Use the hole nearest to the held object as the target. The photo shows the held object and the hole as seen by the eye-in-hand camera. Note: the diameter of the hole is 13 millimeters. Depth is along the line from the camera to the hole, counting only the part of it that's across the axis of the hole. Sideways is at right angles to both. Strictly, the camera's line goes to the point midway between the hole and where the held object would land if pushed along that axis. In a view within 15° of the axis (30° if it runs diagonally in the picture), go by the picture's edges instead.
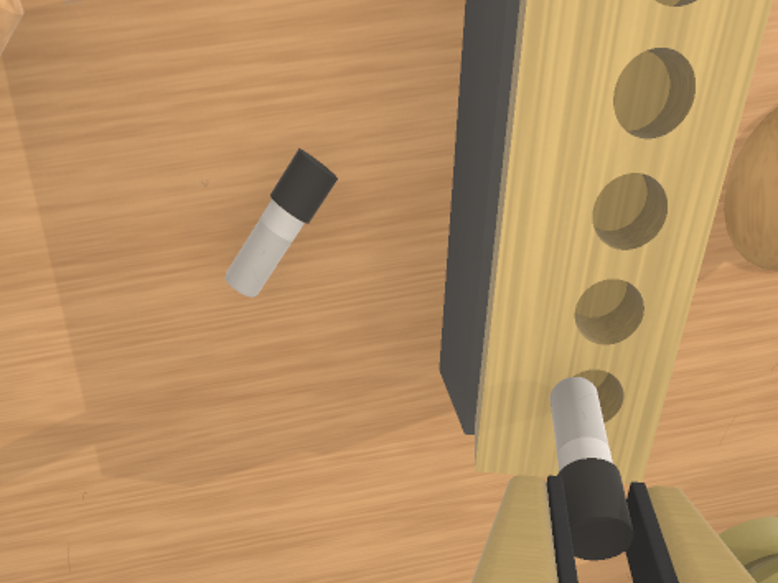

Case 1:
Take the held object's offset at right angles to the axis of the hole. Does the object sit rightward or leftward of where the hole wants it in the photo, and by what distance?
Leftward, 3 mm
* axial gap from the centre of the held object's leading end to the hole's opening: 2 mm
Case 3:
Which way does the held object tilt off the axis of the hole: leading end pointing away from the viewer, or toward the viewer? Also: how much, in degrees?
toward, 12.6 deg
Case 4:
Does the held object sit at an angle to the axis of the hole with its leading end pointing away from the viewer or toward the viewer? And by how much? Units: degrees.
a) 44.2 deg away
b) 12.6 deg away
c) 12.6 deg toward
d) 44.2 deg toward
c
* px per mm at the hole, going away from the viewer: 4.3
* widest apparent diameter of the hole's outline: 65 px
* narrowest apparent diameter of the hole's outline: 56 px
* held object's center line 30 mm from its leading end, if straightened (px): [597, 473]
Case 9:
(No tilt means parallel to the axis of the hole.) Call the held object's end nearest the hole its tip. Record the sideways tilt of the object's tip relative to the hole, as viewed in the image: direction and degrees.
Right, 4.7°
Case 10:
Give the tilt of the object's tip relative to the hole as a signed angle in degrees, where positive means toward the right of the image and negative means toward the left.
+4.7°
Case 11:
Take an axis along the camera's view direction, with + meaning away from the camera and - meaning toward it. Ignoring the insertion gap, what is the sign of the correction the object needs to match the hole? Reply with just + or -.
+
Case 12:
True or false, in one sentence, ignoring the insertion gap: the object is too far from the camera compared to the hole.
False, it is not too far from the camera.
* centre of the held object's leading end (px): [572, 393]
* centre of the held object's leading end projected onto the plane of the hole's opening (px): [571, 388]
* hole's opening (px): [591, 398]
